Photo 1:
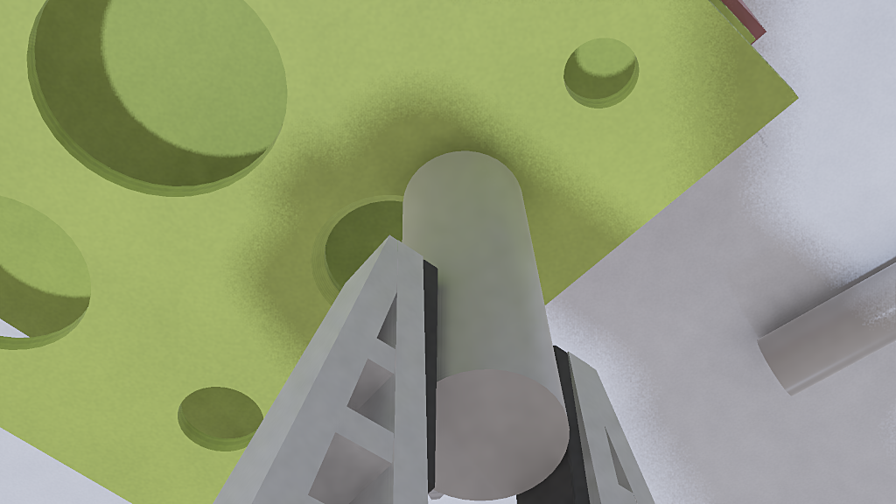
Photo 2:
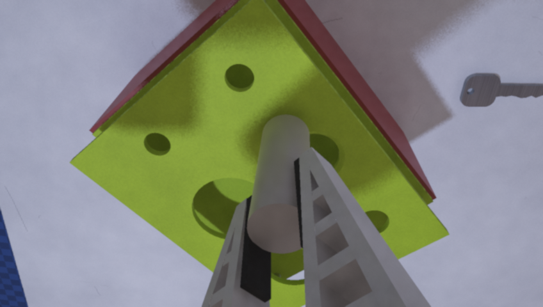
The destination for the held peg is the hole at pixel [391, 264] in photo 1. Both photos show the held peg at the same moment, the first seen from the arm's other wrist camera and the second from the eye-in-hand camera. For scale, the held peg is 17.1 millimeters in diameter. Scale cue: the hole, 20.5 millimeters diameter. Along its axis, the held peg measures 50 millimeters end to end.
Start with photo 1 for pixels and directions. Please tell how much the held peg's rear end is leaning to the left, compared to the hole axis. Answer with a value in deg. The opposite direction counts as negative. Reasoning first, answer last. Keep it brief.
Tip at (463, 205)
30 mm back along its center line: (474, 325)
If it were straight, that would be at (469, 332)
The difference has a component of 4.1 px to the right
At about 8.52 px/mm, that's 4.1 / 8.52 = 0.5 mm
Its rear end leans asin(0.5 / 30) = 1° that way, so its tip points to the left
=> -1
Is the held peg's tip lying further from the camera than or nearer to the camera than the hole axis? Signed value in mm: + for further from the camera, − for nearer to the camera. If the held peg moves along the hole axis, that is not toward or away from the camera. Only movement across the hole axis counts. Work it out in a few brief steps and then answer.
Photo 1: tip at (463, 205), hole at (391, 264)
Photo 2: tip at (285, 135), hole at (313, 158)
Let g be the gap along the axis, d the offset away from photo 1's camera, and s the offset to the right in photo 1
s ≈ 10.4 mm
In photo 1 it looks -9.0 mm out along the axis: 0.55 g + 0.84 d - 0.05 s = -9.0
In photo 2 it looks -9.0 mm across the axis (right is positive): 0.96 d + 0.28 s = -9.0
Solving: g = 3.5 mm, d = -12.4 mm
=> -12.4
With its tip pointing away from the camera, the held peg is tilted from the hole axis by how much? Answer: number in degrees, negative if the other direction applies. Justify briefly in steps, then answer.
If it were straight, the held peg would be seen about 30° from end-on
It's seen about 28° from end-on
Its rear end leans 30 - 28 = 2° nearer to the camera, so its tip points further from the camera
=> 2
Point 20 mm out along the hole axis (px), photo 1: (386, 345)
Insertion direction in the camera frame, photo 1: [-0.01, -0.54, 0.84]
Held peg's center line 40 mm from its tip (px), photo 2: (281, 205)
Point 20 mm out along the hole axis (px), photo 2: (316, 190)
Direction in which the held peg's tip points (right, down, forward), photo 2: [0.06, -0.53, 0.85]
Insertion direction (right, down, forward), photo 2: [0.03, -0.55, 0.84]
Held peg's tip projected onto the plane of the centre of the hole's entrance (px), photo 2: (285, 131)
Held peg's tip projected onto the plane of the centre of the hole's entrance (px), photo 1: (462, 194)
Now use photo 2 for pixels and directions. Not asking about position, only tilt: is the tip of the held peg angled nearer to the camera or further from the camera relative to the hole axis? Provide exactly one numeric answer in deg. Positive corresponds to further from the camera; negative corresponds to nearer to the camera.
1
